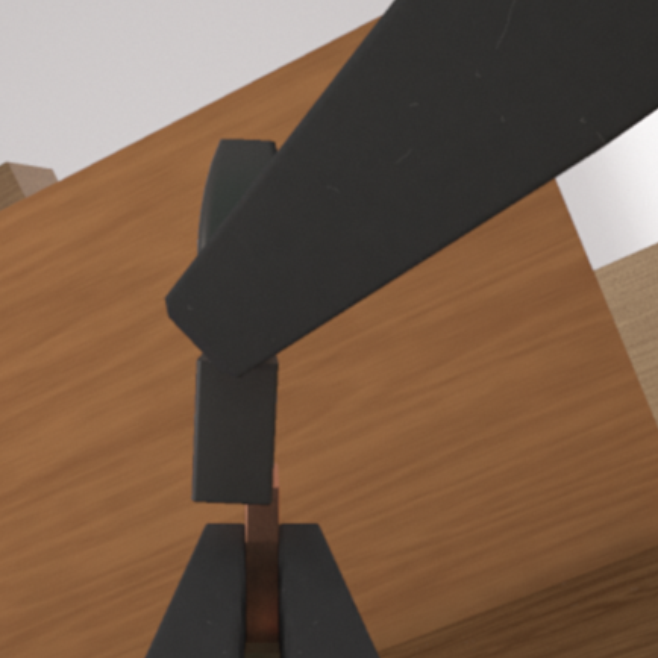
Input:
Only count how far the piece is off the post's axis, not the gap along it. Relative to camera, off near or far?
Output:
Near

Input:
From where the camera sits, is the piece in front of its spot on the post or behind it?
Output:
in front

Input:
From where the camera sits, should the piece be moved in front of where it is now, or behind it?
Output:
behind

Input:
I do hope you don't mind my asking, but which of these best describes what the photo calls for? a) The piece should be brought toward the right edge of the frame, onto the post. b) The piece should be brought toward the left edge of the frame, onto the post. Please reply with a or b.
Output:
a

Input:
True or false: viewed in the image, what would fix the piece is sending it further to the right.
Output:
True

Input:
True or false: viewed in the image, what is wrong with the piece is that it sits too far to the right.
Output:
False

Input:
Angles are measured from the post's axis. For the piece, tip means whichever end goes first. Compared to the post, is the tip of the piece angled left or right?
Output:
Left.

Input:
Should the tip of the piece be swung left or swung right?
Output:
It should be swung right.

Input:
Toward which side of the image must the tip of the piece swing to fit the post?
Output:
Right

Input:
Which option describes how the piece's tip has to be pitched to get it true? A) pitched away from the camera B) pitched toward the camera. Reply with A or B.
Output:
A
